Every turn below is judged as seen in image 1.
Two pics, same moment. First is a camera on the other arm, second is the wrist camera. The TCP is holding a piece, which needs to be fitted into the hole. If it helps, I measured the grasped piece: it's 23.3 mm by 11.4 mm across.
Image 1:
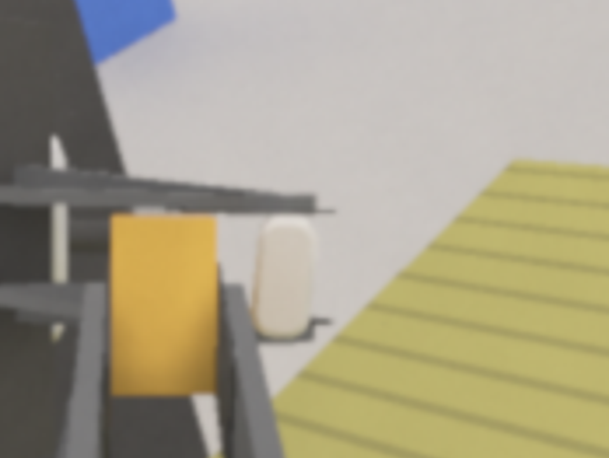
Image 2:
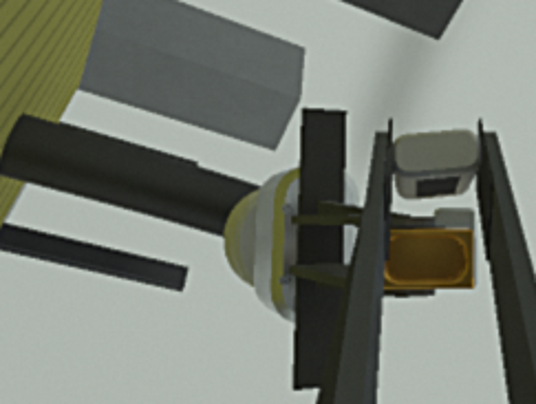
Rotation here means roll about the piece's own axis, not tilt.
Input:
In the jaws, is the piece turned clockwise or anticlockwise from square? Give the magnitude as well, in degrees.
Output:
6° clockwise
